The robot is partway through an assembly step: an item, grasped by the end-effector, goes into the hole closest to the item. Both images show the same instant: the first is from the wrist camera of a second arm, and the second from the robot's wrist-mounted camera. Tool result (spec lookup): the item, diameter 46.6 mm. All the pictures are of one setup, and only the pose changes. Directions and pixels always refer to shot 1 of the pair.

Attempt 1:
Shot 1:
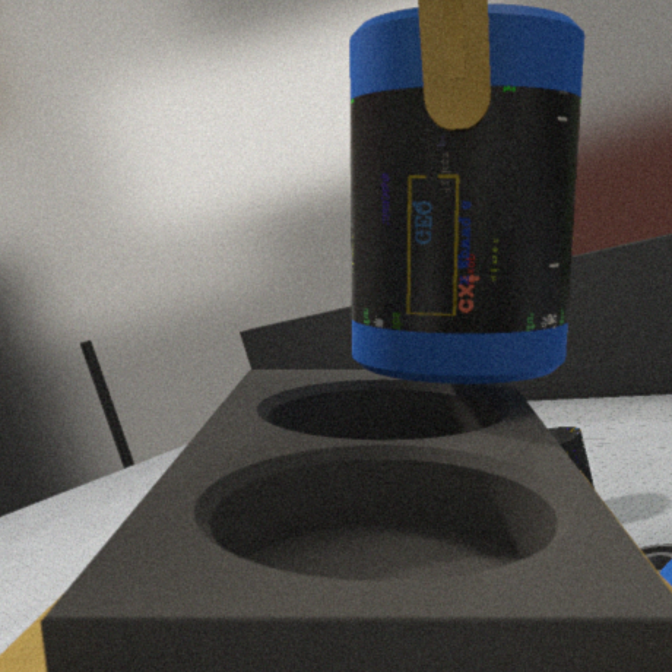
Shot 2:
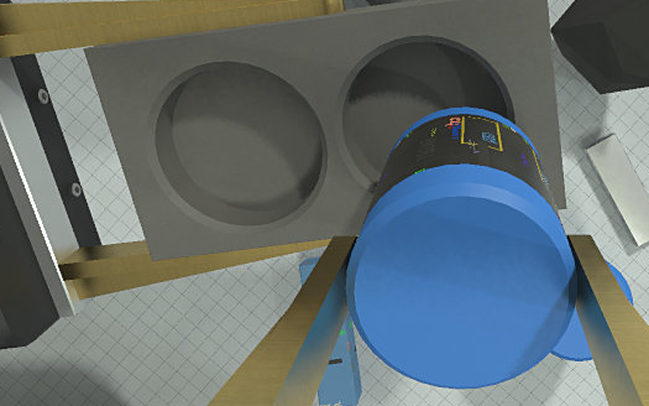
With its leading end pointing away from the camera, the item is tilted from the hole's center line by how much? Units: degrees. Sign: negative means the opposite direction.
0
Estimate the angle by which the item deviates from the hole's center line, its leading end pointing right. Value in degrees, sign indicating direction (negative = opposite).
0
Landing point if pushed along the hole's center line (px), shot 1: x=456, y=395

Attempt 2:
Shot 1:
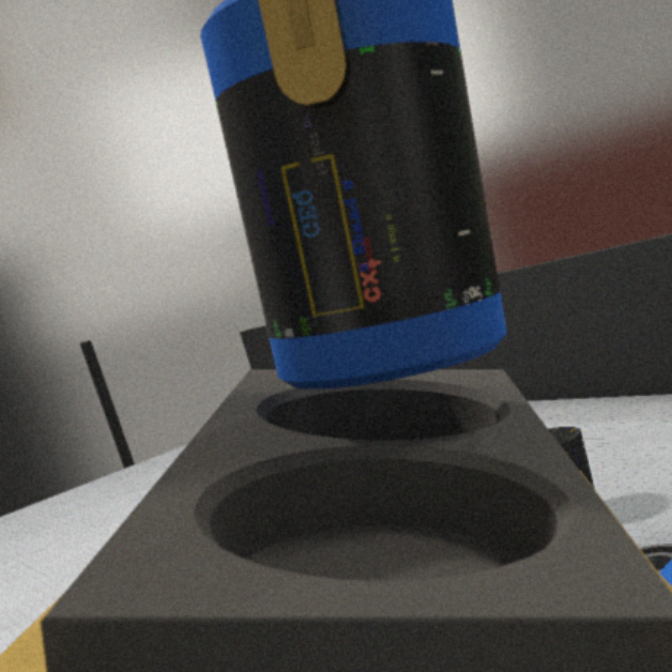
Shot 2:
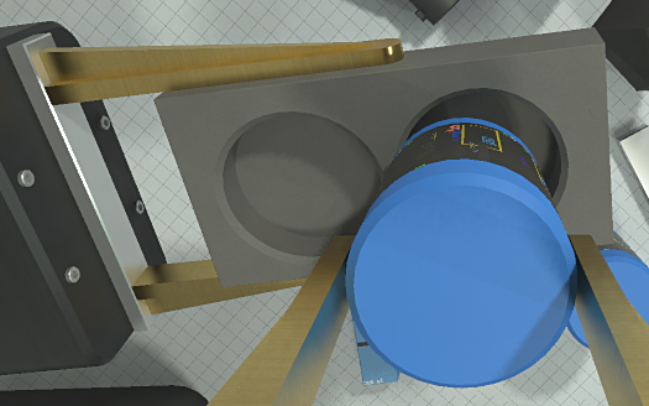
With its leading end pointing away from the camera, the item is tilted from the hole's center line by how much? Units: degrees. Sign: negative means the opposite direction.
-2
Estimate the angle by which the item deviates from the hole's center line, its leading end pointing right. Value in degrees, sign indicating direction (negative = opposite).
11
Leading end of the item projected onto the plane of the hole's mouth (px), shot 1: x=393, y=411

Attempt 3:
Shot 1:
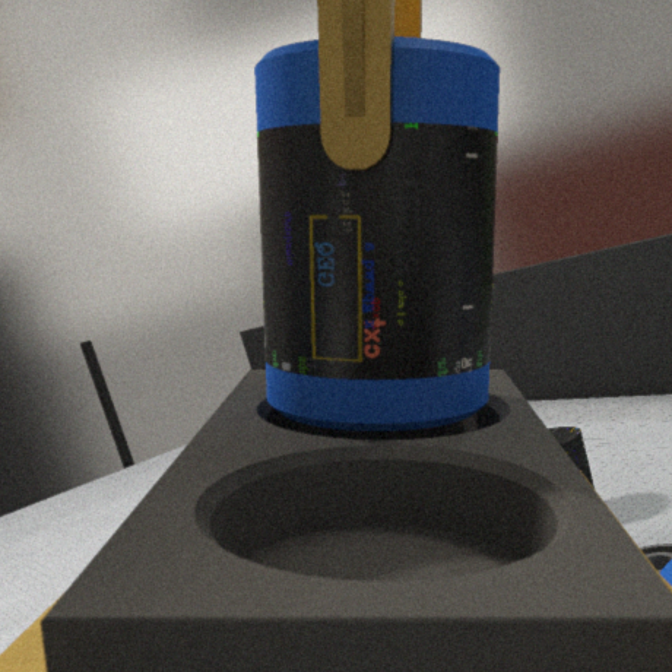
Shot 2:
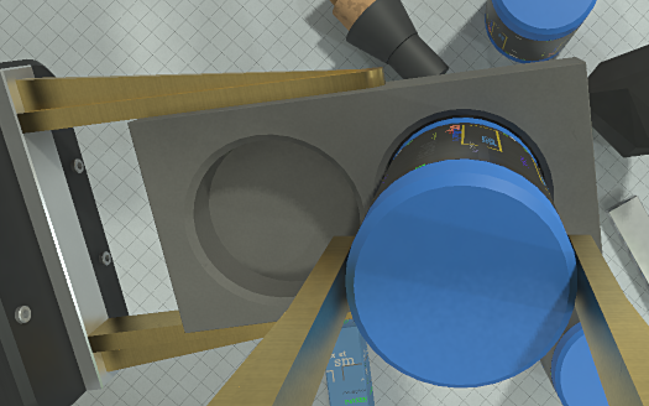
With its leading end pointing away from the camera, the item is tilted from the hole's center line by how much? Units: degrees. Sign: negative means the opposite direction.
0
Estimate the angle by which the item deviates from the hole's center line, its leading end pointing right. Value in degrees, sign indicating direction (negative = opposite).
0
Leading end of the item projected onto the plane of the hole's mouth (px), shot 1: x=377, y=404

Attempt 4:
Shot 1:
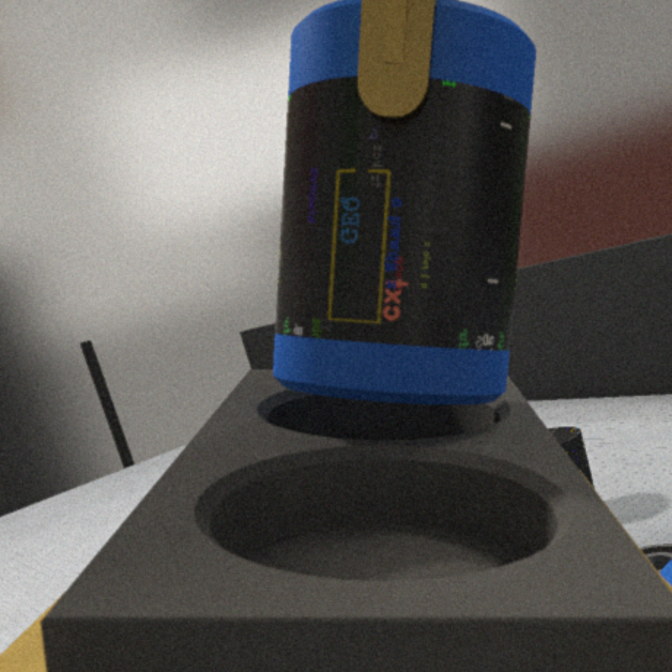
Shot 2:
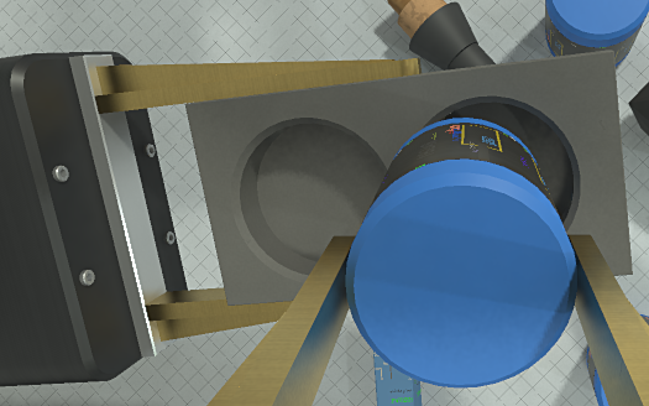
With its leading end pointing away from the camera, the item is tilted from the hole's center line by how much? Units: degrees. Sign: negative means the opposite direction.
-8
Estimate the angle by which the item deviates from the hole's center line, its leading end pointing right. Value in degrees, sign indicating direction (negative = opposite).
-4
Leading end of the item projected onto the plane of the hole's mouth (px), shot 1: x=388, y=414

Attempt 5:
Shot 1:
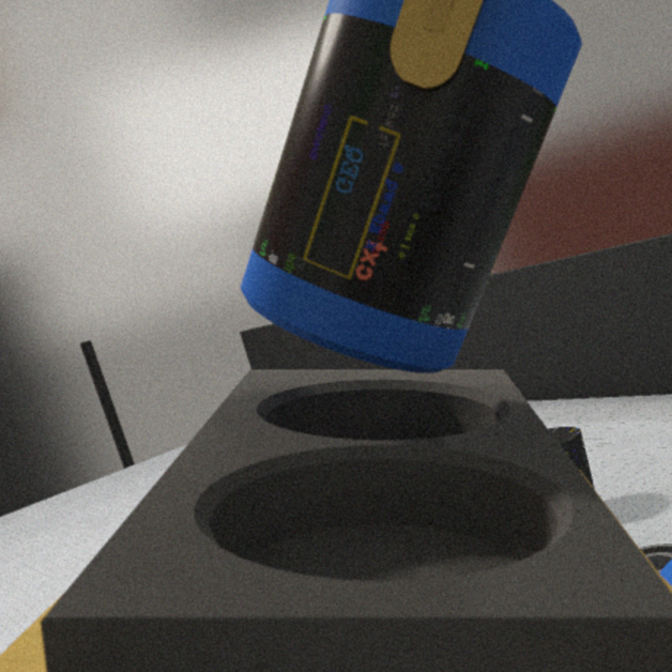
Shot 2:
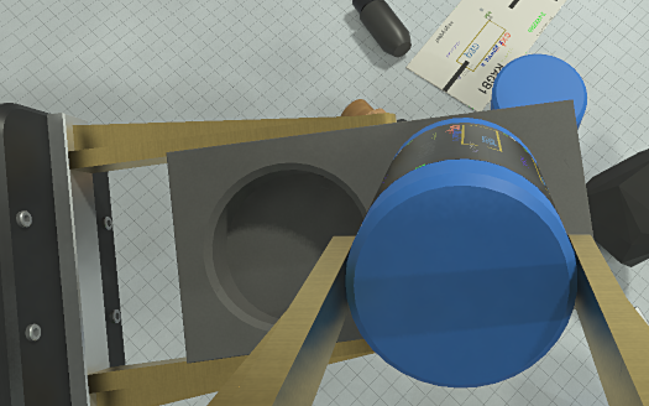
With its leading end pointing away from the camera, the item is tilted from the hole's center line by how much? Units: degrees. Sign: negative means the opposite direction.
3
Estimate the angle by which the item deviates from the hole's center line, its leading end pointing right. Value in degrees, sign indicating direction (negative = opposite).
-20
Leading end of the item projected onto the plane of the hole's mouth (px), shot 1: x=347, y=404

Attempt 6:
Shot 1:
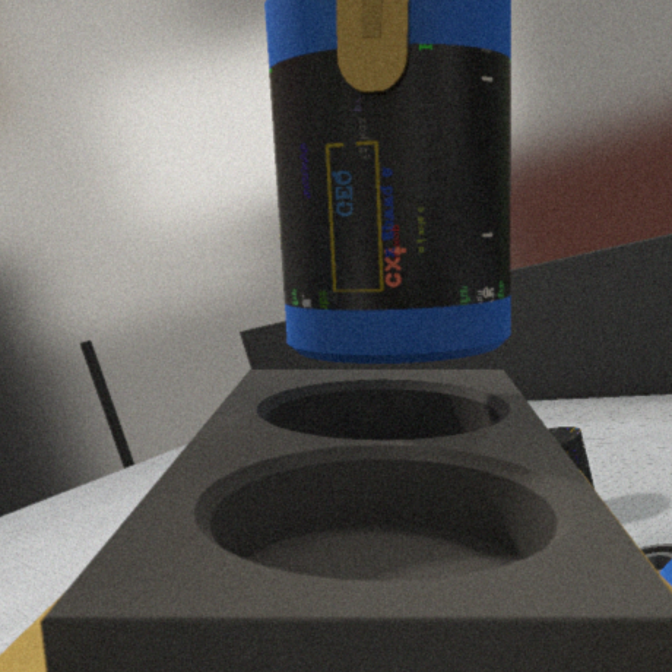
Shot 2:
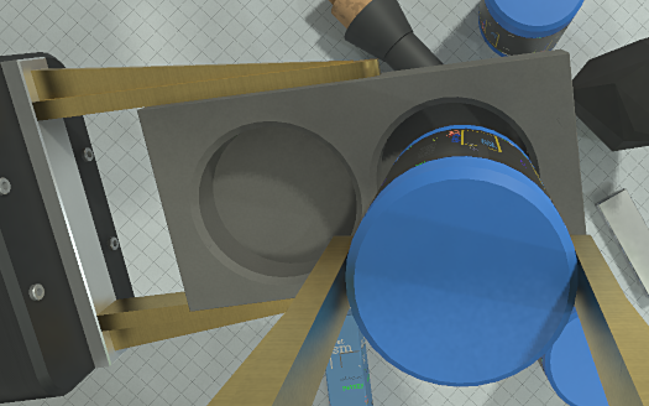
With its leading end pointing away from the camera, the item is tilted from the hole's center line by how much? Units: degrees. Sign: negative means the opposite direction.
-1
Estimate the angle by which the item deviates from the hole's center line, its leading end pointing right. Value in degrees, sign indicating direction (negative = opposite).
2
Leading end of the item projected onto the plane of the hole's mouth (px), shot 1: x=398, y=402
